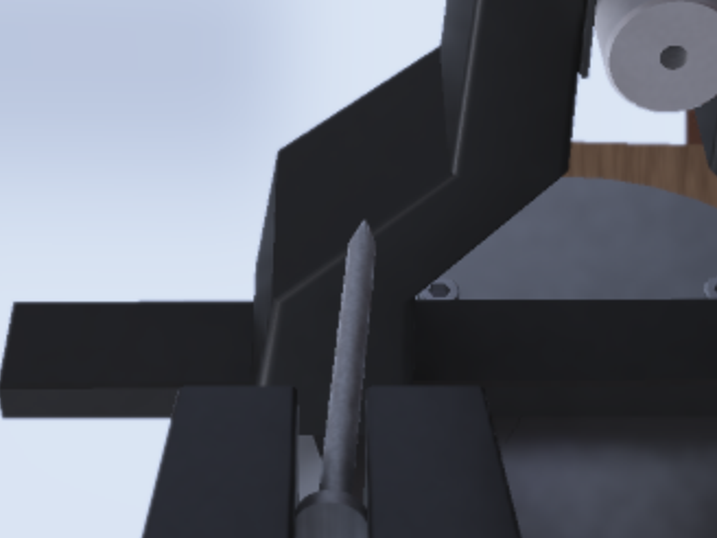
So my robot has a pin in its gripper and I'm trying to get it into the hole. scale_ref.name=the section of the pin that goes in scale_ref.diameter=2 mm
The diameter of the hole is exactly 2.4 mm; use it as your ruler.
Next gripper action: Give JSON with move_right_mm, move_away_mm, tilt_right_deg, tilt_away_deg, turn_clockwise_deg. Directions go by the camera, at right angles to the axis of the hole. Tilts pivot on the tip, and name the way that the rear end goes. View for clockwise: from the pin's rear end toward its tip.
{"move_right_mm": 26.4, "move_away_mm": 5.8, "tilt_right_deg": 5, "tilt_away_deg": 1, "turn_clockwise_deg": 0}
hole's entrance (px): (673, 57)
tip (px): (365, 221)
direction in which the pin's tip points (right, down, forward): [0.08, -0.49, 0.87]
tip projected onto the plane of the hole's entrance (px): (360, 52)
